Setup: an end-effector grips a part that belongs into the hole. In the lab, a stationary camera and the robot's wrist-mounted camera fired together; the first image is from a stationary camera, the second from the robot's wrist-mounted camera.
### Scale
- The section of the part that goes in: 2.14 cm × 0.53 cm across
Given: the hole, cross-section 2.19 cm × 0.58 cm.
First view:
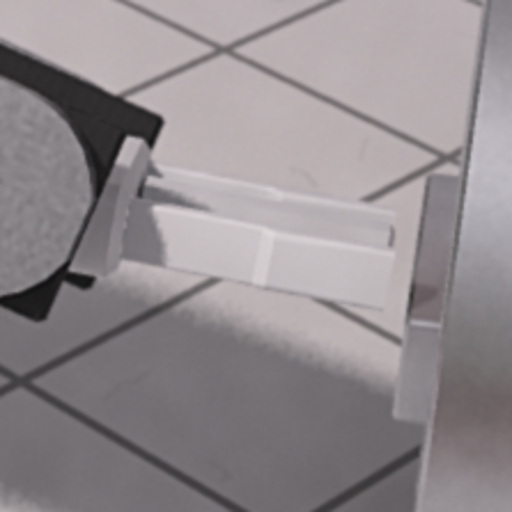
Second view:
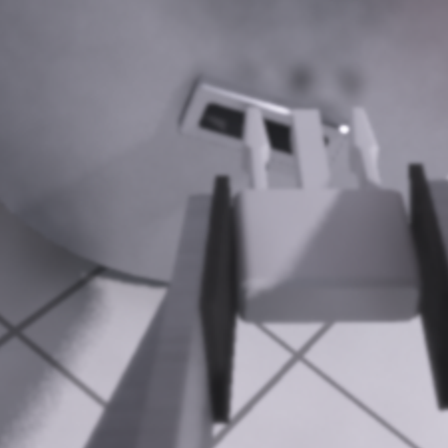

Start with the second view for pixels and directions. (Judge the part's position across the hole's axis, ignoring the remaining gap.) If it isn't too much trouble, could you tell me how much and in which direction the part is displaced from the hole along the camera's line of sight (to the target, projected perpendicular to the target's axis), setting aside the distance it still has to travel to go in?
4 mm toward the camera
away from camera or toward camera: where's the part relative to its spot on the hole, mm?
toward camera, 4 mm
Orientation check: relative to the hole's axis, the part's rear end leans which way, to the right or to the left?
Right
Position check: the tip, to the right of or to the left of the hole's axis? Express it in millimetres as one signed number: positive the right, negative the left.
+7
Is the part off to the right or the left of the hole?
It's off to the right.
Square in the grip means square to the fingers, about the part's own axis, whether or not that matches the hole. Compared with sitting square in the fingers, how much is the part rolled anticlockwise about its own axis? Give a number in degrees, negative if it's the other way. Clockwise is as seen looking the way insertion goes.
-7
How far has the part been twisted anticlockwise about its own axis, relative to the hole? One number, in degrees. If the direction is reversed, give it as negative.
+19
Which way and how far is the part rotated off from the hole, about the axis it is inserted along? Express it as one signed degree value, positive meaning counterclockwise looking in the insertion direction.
+19°
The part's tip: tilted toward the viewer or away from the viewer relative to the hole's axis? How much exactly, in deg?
Away, 4 degrees
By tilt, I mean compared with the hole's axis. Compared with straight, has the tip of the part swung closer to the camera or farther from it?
farther
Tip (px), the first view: (389, 258)
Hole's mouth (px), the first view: (410, 292)
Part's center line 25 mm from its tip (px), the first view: (113, 203)
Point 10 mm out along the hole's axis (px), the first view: (301, 277)
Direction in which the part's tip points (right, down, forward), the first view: [0.98, 0.19, -0.02]
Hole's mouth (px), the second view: (264, 132)
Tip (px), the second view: (304, 121)
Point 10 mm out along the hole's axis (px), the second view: (265, 171)
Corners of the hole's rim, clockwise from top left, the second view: (207, 100), (330, 137), (317, 162), (196, 127)
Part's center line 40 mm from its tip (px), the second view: (328, 283)
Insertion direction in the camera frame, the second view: [-0.05, -0.69, 0.72]
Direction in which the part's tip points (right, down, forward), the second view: [-0.09, -0.64, 0.76]
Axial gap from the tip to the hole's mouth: 2 mm
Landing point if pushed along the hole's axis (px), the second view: (303, 113)
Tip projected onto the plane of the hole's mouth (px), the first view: (413, 261)
